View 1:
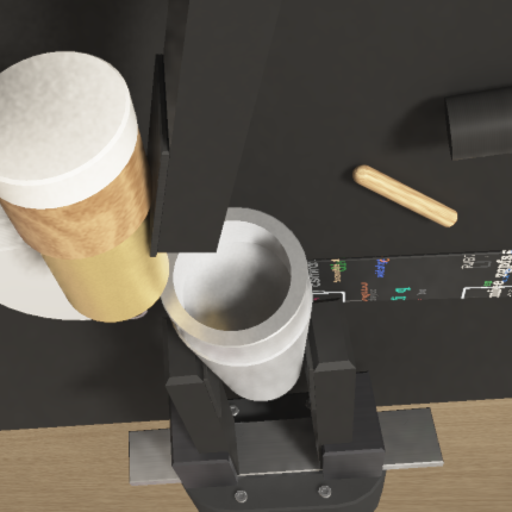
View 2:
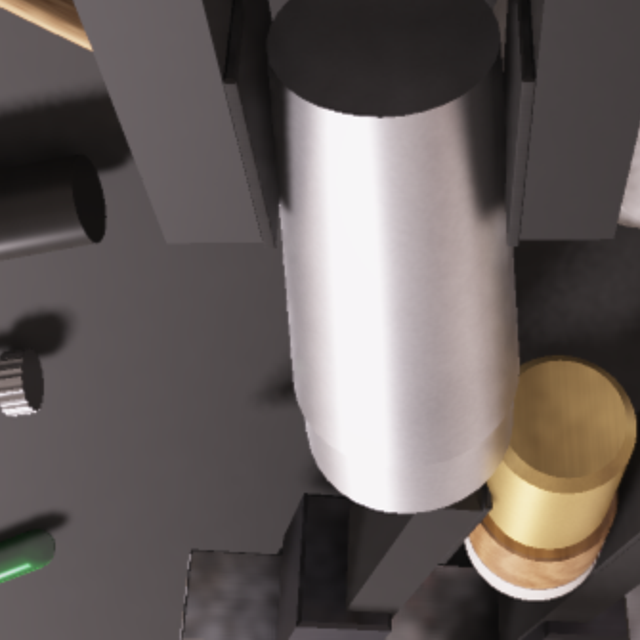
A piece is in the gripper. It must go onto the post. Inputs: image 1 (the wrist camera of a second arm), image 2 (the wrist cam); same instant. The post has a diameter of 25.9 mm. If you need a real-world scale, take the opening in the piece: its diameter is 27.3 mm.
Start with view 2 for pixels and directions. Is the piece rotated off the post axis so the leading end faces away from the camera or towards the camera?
towards
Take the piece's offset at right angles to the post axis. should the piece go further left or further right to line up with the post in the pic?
further right
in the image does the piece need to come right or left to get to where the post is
right
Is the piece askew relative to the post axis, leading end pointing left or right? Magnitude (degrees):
right, 4°
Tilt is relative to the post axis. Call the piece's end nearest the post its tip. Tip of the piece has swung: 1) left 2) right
2
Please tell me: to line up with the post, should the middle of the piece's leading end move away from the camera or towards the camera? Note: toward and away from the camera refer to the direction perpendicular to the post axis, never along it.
away
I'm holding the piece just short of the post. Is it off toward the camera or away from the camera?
It's off toward the camera.
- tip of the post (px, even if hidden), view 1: (116, 275)
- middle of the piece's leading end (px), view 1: (231, 274)
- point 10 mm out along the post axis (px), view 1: (124, 294)
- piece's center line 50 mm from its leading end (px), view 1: (250, 331)
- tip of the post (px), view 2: (564, 417)
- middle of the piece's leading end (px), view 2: (410, 419)
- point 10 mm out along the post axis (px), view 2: (571, 393)
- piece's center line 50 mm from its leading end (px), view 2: (397, 228)
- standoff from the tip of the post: 2.7 mm
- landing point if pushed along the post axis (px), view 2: (410, 425)
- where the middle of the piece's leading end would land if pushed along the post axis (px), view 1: (230, 268)
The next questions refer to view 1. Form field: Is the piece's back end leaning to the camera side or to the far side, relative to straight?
The back end leans 8° to the far side.
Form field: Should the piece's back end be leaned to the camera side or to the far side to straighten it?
The back end should be leaned 8° to the camera side.
